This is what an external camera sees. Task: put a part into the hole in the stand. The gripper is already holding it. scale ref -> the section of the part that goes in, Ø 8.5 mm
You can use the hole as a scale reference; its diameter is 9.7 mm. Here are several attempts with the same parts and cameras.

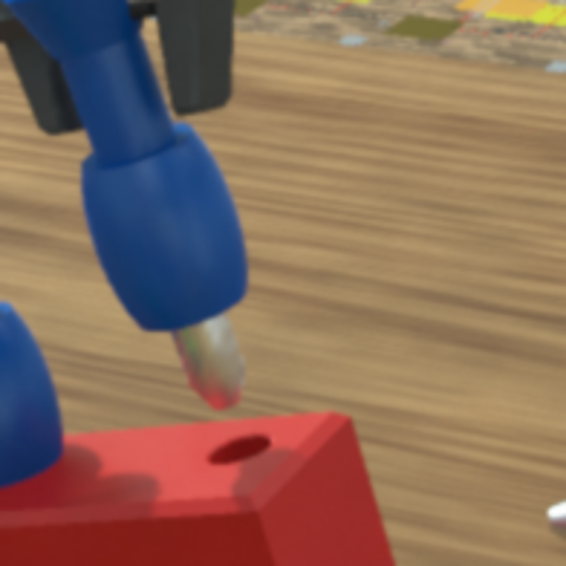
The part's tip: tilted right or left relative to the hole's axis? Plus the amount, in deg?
2 deg right

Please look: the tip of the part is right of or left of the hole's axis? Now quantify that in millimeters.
0 mm

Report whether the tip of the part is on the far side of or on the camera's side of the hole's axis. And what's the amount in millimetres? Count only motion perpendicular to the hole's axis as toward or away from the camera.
1 mm to the camera's side
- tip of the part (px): (227, 403)
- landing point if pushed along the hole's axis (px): (242, 451)
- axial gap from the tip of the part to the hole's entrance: 8 mm

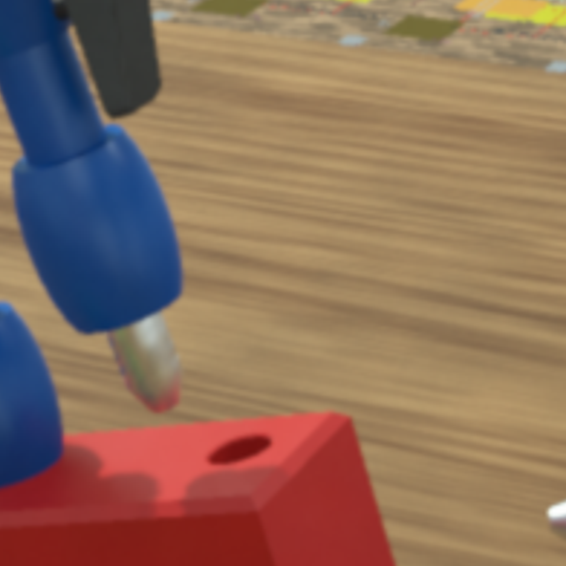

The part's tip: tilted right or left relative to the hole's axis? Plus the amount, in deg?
2 deg right

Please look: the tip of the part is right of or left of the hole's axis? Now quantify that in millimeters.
8 mm left

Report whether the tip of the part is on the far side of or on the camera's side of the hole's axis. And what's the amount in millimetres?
2 mm to the camera's side
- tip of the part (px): (165, 406)
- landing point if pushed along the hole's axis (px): (187, 470)
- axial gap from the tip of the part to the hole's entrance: 10 mm

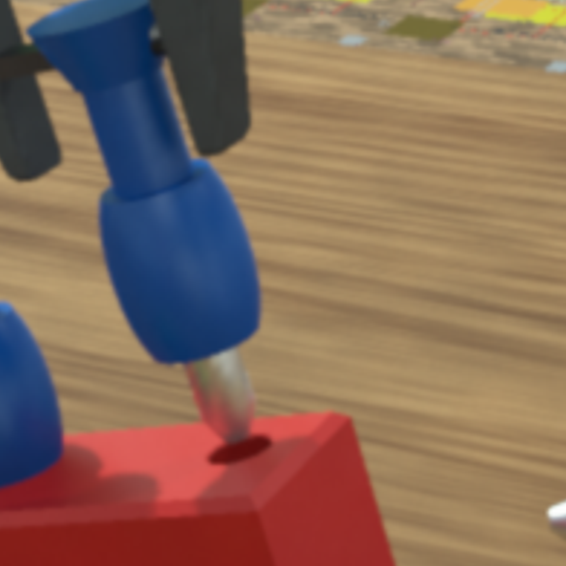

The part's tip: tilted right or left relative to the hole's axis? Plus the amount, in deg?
0 deg

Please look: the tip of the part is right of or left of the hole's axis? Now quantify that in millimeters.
0 mm

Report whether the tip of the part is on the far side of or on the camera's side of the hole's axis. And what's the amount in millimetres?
0 mm
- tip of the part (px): (237, 436)
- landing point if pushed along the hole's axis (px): (240, 448)
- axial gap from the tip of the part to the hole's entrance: 2 mm

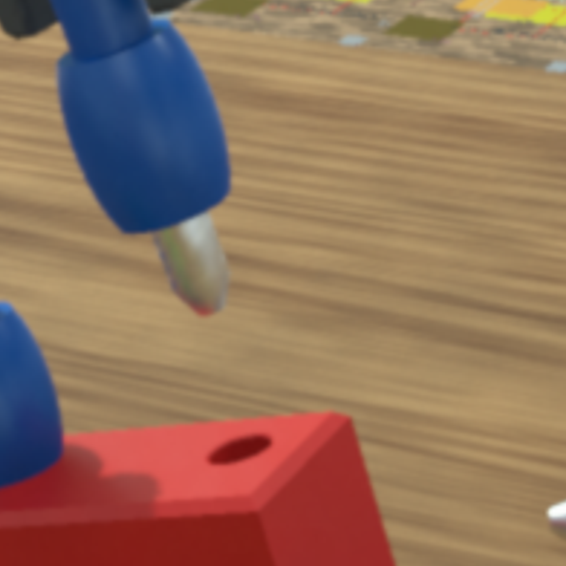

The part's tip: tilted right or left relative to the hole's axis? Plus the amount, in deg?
2 deg right

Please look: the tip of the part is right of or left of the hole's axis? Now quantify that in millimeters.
2 mm right

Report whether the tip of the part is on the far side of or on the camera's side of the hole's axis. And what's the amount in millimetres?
4 mm to the camera's side
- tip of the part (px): (212, 309)
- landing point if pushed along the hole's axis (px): (258, 454)
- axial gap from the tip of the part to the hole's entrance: 22 mm

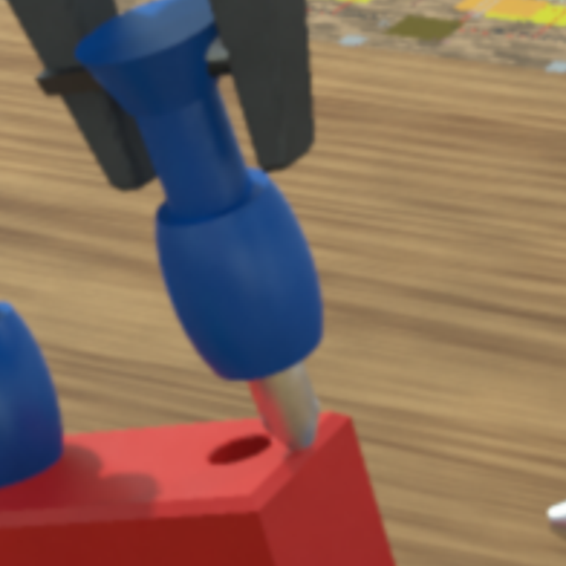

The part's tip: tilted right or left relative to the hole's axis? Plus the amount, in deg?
3 deg right

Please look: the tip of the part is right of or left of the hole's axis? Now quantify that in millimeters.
9 mm right

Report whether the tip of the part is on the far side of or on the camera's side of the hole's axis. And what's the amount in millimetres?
6 mm to the camera's side
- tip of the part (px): (301, 442)
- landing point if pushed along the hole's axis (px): (302, 445)
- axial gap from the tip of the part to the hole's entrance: 0 mm

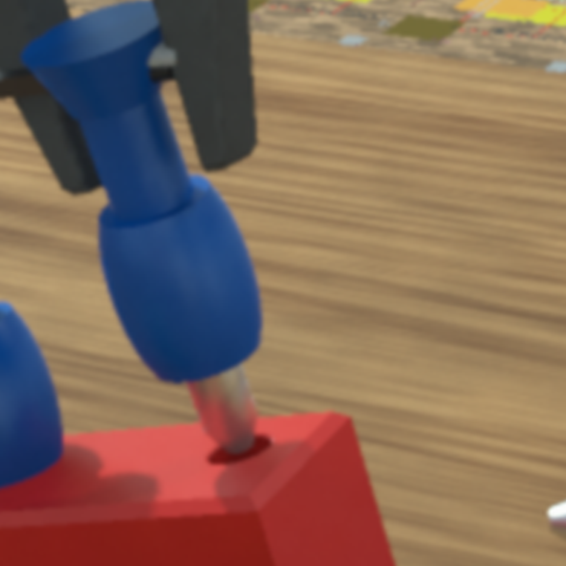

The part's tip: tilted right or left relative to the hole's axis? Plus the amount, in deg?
1 deg right

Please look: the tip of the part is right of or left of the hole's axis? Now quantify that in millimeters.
0 mm

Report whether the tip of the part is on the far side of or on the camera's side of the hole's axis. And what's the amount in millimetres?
0 mm
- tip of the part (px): (239, 446)
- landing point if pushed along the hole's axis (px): (240, 448)
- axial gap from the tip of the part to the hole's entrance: 0 mm

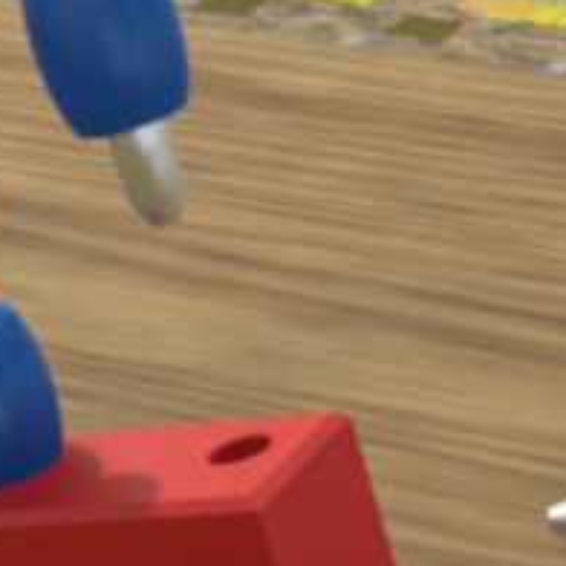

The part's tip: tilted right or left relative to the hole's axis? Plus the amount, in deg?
0 deg

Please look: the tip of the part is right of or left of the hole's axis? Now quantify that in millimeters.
0 mm

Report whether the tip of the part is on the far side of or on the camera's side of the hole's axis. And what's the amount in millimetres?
0 mm
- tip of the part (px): (166, 222)
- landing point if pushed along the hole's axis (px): (239, 449)
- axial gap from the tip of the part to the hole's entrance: 35 mm

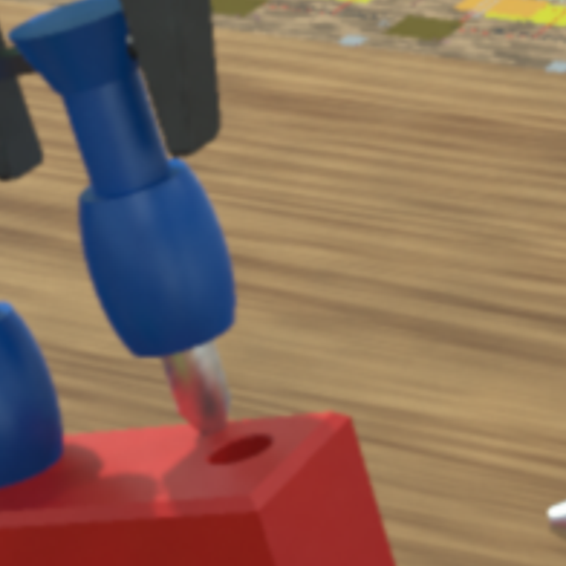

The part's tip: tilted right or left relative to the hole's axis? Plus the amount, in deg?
0 deg

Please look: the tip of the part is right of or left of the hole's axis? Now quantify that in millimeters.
3 mm left

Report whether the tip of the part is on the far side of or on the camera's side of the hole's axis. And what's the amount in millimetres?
11 mm to the far side
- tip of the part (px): (213, 429)
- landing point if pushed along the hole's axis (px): (213, 430)
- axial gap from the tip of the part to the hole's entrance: 0 mm
